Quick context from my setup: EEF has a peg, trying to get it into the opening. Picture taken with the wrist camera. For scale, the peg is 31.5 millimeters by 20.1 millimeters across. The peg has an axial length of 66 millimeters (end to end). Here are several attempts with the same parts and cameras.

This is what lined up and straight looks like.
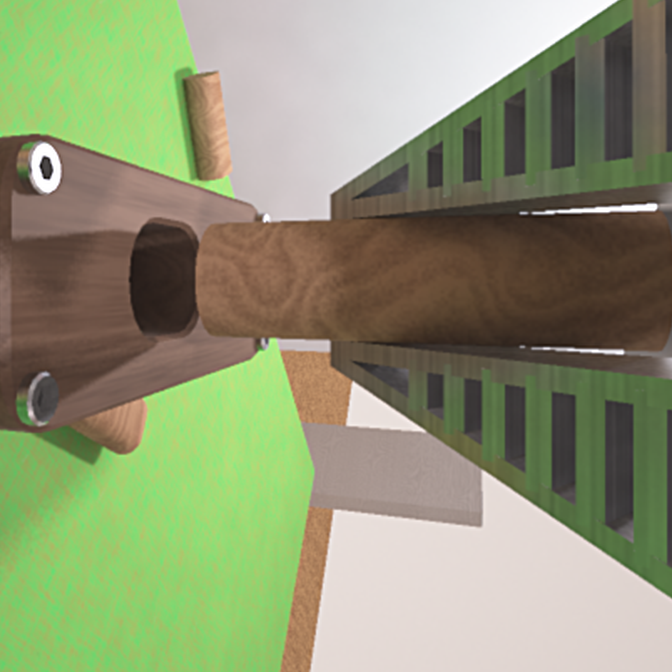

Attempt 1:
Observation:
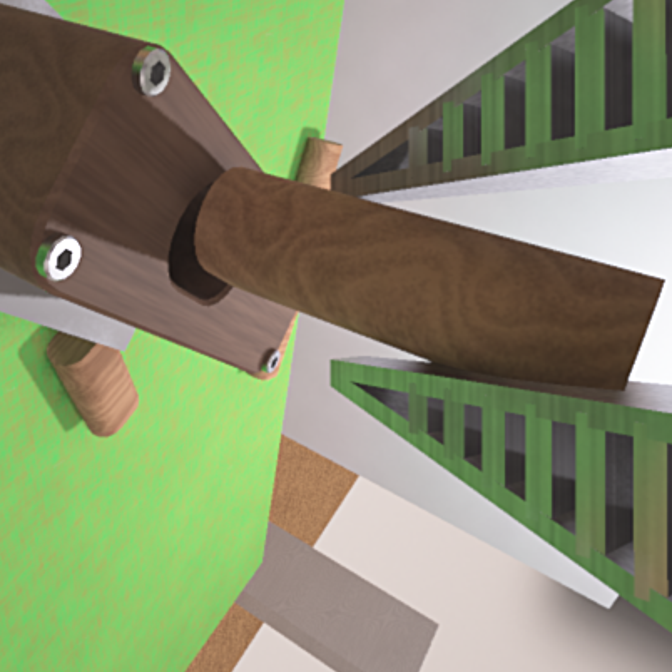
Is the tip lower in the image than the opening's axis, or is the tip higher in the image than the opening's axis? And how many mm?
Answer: higher, 5.0 mm

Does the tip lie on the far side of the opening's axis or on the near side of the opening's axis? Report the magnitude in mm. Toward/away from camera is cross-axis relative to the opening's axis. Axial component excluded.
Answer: near side, 5.3 mm

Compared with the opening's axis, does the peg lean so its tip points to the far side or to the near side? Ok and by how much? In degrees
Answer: far side, 4°
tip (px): [241, 230]

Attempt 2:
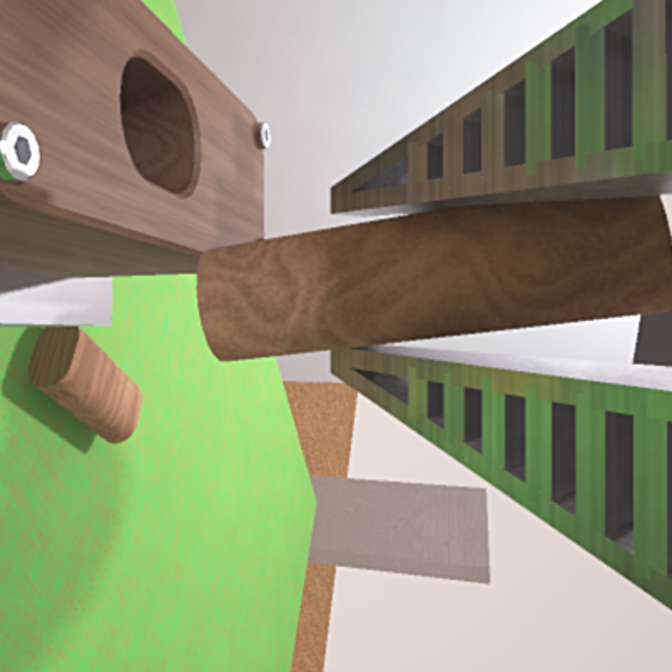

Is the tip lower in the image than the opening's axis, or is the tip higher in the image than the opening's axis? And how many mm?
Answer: lower, 32.3 mm

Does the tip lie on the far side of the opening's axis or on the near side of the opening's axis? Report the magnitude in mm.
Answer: far side, 4.4 mm

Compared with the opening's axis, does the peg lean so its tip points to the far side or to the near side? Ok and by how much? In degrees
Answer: near side, 2°
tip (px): [228, 304]

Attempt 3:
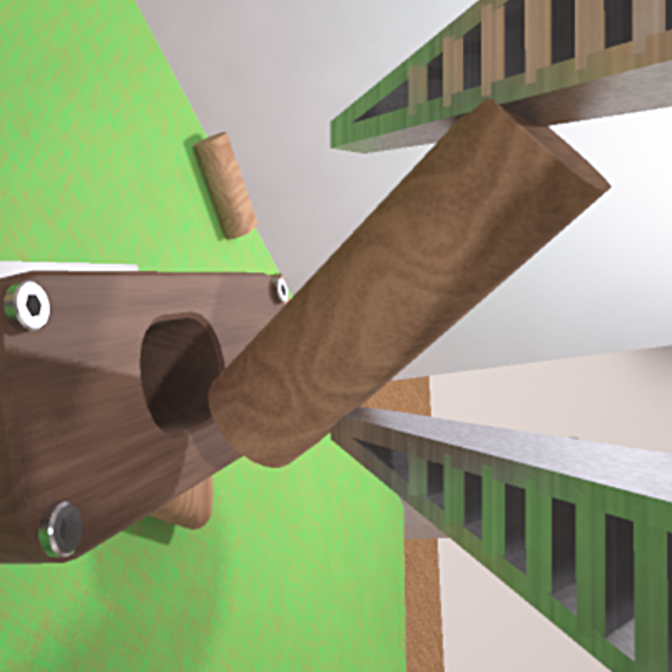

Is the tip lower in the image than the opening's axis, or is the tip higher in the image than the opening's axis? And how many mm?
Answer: lower, 9.1 mm

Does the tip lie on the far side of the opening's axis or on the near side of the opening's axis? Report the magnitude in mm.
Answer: far side, 5.2 mm

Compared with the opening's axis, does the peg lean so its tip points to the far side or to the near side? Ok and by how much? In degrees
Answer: far side, 17°
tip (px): [269, 409]

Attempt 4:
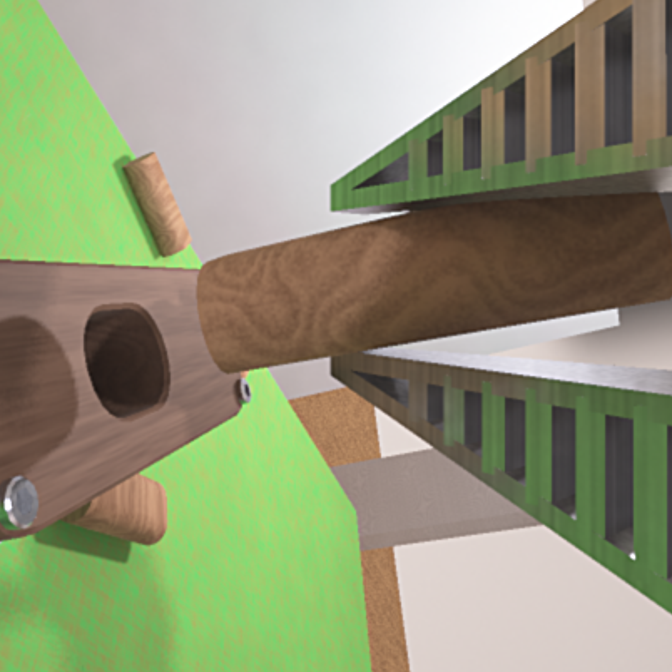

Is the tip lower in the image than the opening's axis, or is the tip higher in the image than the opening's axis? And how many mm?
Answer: higher, 3.8 mm

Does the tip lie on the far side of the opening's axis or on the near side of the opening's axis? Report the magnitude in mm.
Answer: near side, 2.7 mm

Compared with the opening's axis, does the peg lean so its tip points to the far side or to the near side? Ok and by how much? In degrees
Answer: 0°
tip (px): [229, 311]
